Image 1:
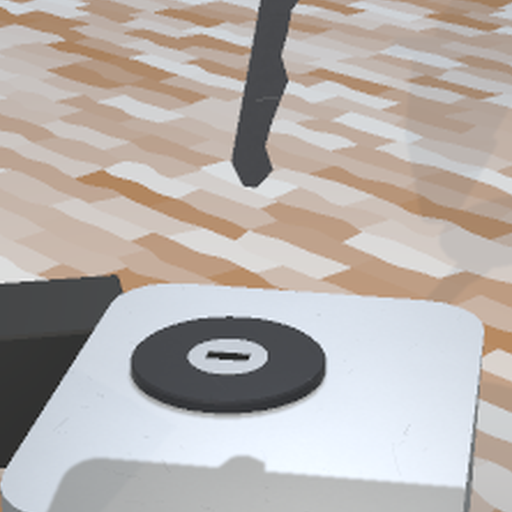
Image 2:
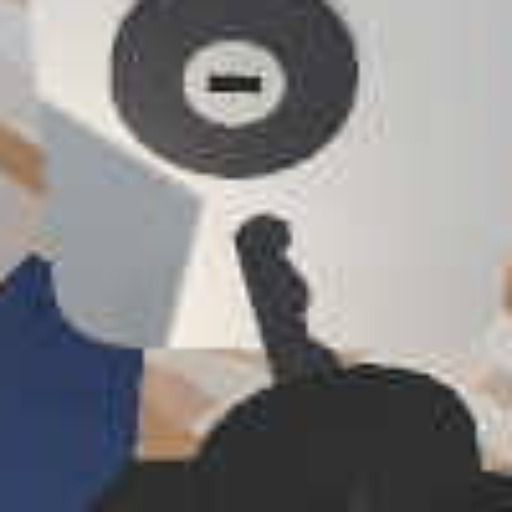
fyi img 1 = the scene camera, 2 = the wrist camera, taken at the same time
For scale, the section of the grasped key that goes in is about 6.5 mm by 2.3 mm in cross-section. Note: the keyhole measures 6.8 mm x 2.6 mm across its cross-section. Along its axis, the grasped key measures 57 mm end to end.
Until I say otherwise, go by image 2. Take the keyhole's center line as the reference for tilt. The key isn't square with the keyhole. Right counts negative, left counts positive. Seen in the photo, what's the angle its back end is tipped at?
-9°
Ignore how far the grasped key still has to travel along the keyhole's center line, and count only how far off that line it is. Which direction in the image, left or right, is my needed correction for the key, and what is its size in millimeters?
Left, 3.1 mm
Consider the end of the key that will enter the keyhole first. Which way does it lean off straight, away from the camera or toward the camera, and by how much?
Away from the camera, 13°
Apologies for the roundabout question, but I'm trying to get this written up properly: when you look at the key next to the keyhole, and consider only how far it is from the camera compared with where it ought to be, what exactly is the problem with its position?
It's too close to the camera
